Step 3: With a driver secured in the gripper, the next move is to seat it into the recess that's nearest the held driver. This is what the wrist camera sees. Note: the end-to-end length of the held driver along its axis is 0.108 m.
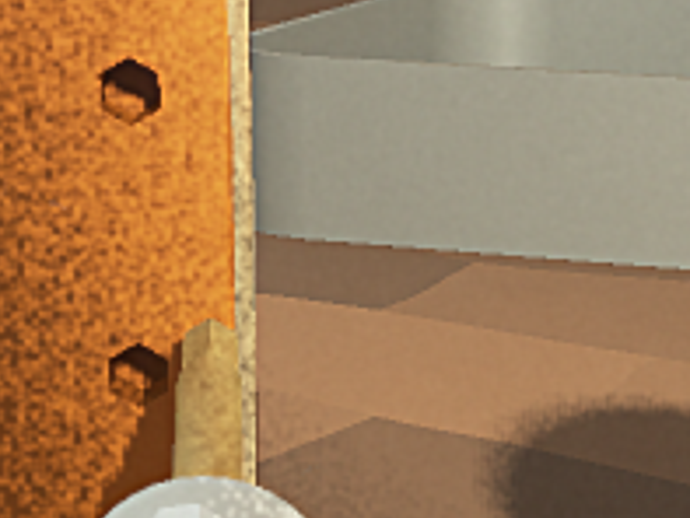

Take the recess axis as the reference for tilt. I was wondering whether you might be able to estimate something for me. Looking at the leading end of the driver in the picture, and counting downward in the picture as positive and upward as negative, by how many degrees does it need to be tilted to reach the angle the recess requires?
+5°

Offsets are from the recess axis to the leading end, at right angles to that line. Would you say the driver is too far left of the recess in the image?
No

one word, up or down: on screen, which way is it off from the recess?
up
